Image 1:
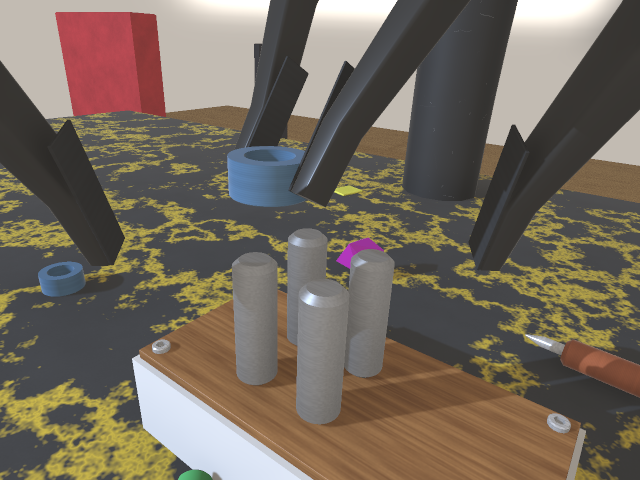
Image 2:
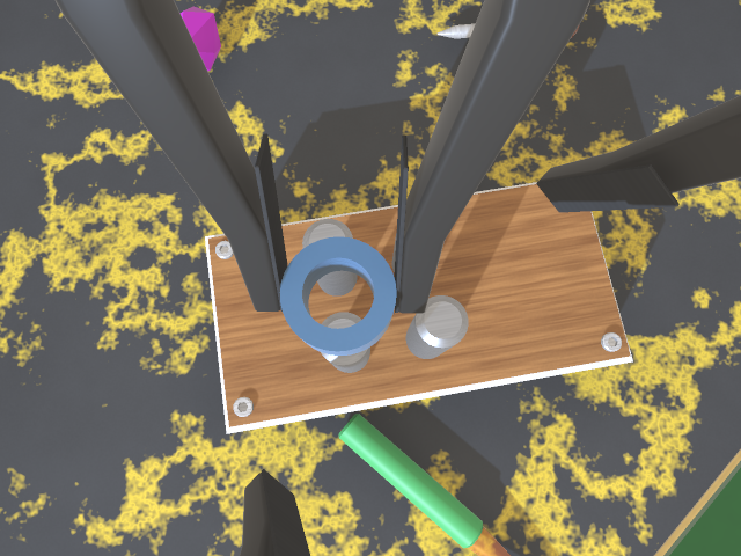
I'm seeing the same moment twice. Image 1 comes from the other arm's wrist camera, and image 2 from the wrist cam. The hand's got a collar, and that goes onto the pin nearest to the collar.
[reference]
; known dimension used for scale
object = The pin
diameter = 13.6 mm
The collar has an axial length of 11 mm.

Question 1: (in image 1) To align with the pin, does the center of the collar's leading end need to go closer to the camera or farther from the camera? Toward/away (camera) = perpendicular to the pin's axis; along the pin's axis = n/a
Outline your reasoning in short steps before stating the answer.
Bottom at [270, 193], pin at [254, 259]
Gap along the axis ≈ 19.4 mm
Pushed straight on, it lands at [270, 254]
Its miss has a component of 4.1 px farther from the camera
Scale that way ≈ 1.47 px/mm
Offset = 4.1 / 1.47 = 2.8 mm
Answer: Closer
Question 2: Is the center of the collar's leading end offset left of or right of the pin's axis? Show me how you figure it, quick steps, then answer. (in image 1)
Bottom at [270, 193], pin at [254, 259]
Gap along the axis ≈ 19.4 mm
Pushed straight on, it lands at [270, 254]
Its miss has a component of 15.9 px right
Scale that way ≈ 3.36 px/mm
Offset = 15.9 / 3.36 = 4.7 mm
Answer: Right
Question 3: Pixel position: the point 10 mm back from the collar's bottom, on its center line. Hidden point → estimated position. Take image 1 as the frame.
[270, 159]
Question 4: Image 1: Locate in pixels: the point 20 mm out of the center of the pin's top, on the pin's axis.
[253, 194]
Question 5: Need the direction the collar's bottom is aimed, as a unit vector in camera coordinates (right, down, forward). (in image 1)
[-0.04, 0.91, 0.41]
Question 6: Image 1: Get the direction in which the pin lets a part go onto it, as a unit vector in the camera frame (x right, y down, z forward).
[-0.04, 0.91, 0.41]
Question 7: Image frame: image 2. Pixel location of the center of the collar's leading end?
[341, 302]
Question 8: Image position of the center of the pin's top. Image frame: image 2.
[343, 337]
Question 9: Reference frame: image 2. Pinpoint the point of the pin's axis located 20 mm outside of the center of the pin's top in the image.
[338, 327]
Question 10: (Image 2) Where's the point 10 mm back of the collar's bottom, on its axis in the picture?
[338, 293]
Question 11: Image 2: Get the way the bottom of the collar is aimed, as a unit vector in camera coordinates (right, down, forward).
[0.00, 0.22, 0.98]
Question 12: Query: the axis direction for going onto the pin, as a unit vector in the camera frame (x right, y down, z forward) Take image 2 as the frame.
[0.00, 0.22, 0.98]
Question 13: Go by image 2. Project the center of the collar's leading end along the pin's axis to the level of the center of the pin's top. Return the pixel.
[345, 315]
